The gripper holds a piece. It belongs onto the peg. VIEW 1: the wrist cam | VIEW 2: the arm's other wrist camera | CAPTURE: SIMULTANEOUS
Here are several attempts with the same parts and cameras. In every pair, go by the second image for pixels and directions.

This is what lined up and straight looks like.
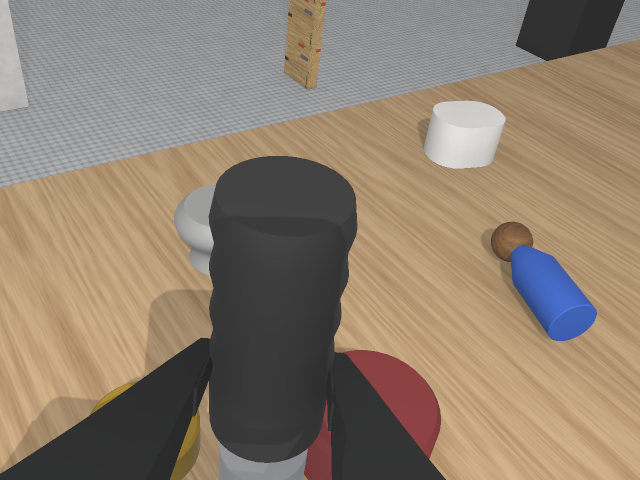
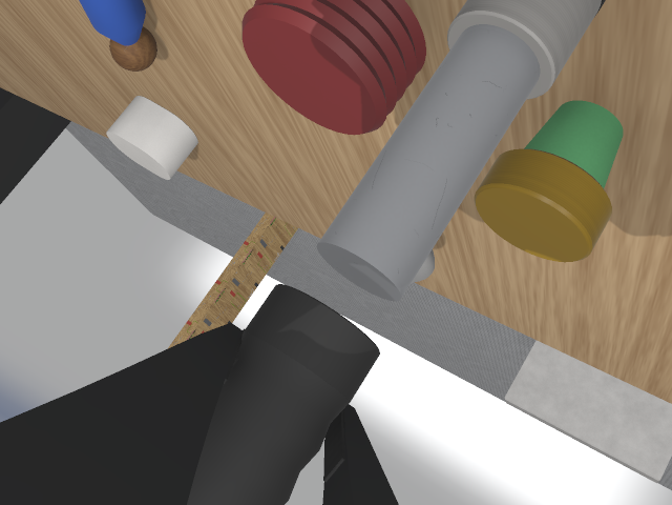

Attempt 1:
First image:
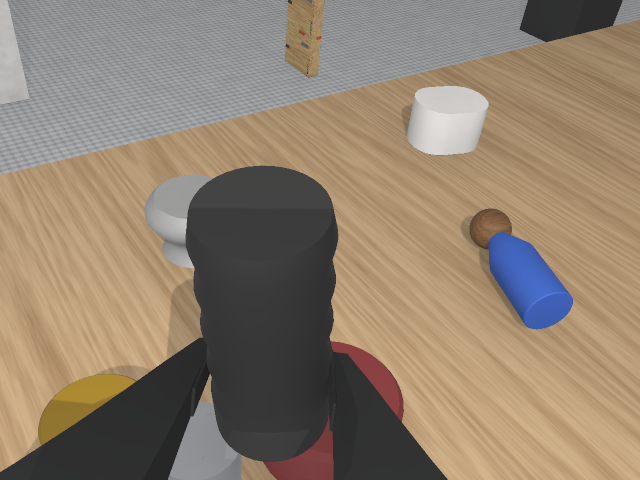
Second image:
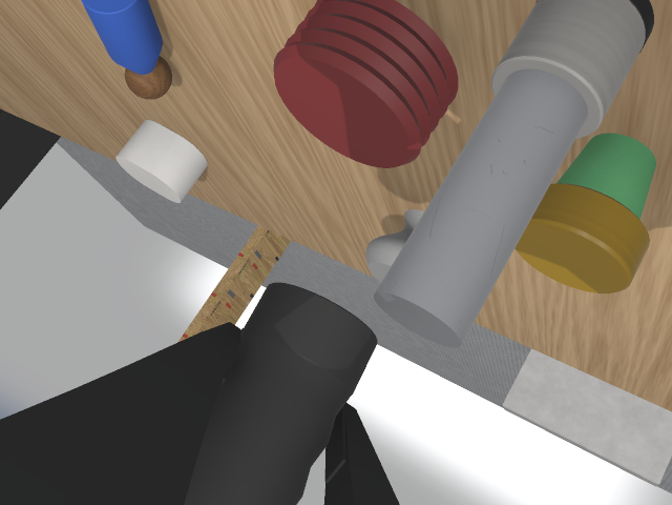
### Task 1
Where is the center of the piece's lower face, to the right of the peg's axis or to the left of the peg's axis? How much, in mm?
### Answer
left, 18 mm
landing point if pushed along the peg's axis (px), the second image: (346, 276)
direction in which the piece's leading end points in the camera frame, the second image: [0.45, -0.83, 0.33]
